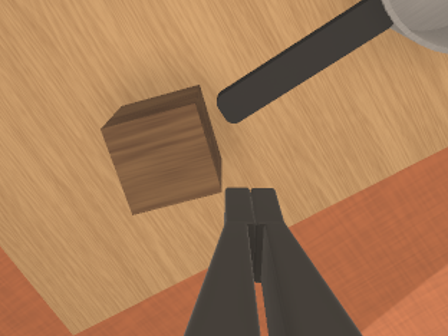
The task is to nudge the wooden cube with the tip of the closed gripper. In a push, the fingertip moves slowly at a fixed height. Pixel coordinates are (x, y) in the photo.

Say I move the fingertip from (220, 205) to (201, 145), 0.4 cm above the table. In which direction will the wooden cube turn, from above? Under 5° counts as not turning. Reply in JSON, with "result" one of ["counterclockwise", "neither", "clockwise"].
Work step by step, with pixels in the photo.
In the photo, it goes mostly up.
The center of mass is at (168, 146). Projected to the push's height, it's at (172, 134).
The push's line passes right of the center of mass.
Pushing up, right of the center of mass, turns it counterclockwise.
Answer: {"result": "counterclockwise"}
